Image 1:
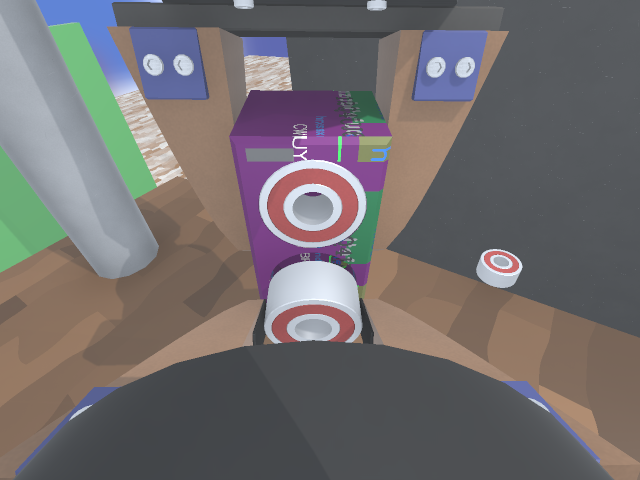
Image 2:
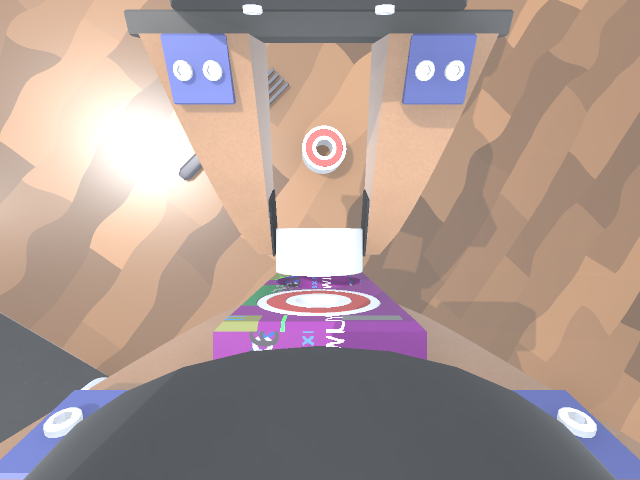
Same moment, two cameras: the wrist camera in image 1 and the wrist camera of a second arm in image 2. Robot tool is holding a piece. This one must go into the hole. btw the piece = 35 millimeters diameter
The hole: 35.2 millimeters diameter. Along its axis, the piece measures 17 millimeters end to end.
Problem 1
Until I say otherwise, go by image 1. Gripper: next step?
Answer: It's lined up and straight, so guide it straight in.

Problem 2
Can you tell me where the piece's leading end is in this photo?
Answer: x=313, y=291

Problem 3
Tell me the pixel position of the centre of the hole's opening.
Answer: x=313, y=283

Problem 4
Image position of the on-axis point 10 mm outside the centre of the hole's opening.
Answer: x=313, y=303

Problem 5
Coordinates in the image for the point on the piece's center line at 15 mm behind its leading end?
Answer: x=313, y=324

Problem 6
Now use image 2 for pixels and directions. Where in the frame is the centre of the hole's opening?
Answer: x=319, y=280

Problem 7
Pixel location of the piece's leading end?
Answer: x=319, y=270

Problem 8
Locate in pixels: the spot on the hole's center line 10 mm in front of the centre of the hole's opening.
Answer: x=319, y=256

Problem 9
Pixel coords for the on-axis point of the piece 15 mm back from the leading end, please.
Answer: x=319, y=233

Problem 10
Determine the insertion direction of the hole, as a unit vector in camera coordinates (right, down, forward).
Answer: [0.00, 1.00, 0.02]

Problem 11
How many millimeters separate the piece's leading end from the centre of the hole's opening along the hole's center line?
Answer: 4 mm

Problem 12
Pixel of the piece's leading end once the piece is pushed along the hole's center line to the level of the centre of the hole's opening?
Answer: x=319, y=280

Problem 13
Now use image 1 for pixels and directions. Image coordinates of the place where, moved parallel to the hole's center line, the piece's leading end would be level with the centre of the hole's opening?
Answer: x=313, y=283
